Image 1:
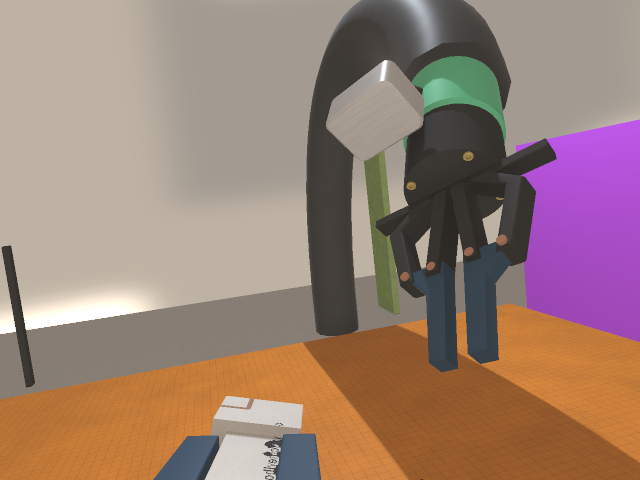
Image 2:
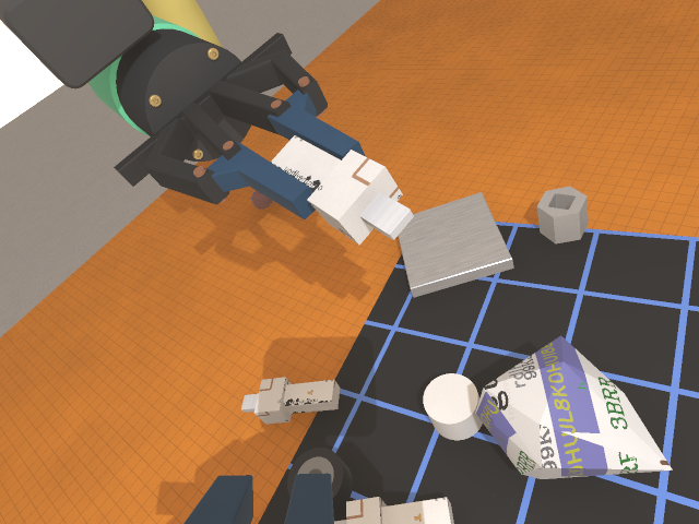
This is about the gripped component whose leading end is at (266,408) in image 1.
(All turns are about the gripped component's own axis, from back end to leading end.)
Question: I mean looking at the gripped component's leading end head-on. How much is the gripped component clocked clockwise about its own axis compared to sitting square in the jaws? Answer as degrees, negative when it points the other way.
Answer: -8
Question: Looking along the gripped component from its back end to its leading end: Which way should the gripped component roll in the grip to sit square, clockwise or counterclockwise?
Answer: Counterclockwise
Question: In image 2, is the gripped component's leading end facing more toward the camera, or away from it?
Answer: Toward
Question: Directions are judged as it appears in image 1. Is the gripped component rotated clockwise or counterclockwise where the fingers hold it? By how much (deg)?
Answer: 8 deg clockwise
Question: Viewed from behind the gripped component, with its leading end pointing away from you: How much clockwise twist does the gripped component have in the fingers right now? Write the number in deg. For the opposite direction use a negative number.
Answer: 8
